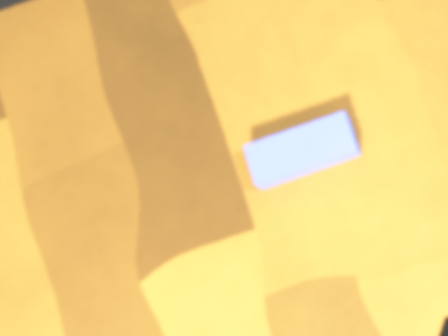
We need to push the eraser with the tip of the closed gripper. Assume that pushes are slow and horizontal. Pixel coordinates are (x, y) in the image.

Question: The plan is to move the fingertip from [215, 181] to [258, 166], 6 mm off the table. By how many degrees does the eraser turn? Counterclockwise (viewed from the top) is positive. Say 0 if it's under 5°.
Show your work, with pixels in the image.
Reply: In the image, it goes mostly right.
The center of mass is at [303, 150].
The push's line passes through the center of mass.
Pushing right, through the center of mass, slides it with almost no turn.
Answer: 0
